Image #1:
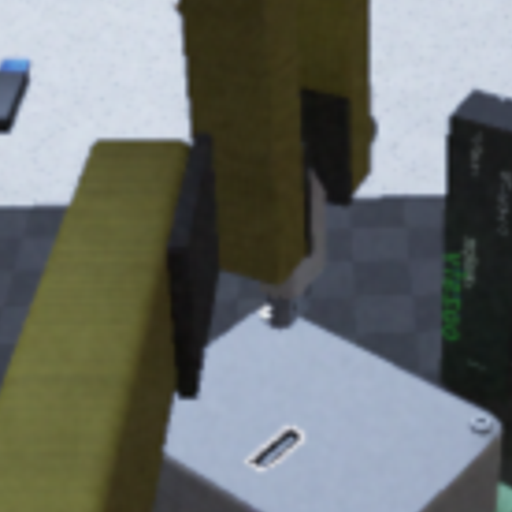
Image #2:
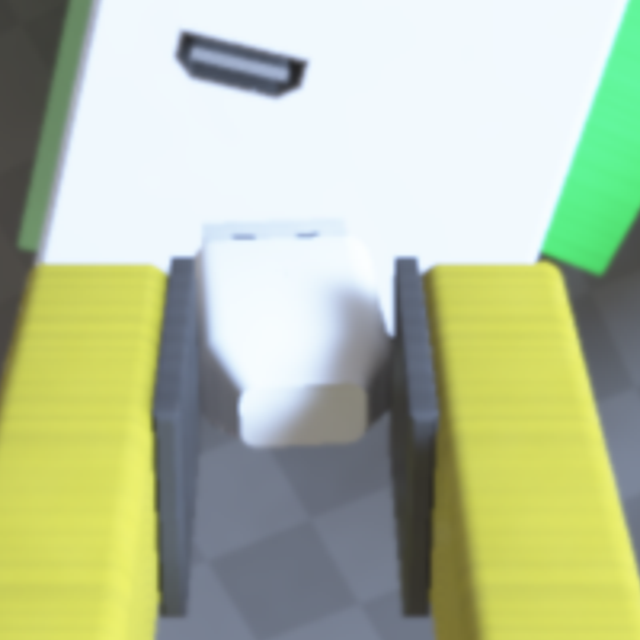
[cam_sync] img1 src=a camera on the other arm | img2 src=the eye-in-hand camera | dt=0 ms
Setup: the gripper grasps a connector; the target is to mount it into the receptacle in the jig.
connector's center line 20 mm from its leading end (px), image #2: (289, 334)
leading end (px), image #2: (272, 239)
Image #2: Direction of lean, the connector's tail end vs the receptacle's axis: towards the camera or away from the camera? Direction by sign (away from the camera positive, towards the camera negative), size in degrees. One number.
-1
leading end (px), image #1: (292, 313)
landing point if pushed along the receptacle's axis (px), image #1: (298, 441)
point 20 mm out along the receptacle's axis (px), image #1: (273, 382)
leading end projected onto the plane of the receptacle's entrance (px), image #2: (275, 94)
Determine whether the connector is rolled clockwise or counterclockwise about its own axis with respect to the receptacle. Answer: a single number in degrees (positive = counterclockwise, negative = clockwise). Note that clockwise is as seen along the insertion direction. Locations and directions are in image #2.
+14
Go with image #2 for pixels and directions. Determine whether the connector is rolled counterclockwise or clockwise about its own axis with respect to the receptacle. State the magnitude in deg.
14° counterclockwise
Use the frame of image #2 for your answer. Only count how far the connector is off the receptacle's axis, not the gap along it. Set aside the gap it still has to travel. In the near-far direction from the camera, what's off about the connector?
It's too far from the camera.
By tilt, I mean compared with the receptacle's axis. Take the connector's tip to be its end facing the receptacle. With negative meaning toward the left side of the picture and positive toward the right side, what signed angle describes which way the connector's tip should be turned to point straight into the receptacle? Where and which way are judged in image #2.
+5°
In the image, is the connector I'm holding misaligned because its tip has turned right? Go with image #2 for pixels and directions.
No
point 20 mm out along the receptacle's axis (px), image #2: (234, 136)
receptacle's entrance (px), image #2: (239, 66)
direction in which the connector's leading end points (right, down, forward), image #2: [-0.09, -0.46, 0.88]
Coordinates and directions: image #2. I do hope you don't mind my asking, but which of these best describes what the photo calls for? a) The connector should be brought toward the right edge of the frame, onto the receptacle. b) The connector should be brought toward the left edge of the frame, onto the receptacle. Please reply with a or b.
b
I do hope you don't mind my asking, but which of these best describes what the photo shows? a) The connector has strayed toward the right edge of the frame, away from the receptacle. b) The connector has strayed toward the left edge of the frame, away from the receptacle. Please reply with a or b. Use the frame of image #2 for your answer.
a
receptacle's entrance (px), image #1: (277, 448)
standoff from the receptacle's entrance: 37.7 mm
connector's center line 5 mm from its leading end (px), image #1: (292, 294)
